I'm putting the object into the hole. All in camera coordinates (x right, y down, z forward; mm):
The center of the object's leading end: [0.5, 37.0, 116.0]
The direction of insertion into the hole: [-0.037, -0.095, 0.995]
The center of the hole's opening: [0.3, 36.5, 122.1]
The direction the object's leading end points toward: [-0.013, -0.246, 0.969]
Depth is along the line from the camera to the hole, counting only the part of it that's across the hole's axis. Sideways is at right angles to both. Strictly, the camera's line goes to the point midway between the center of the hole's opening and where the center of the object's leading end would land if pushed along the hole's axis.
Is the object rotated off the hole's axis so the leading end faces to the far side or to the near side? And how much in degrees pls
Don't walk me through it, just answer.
near side, 9°
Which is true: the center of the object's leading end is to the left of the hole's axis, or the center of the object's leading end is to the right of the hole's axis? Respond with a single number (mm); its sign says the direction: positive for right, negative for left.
0.0
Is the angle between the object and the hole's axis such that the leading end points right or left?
right
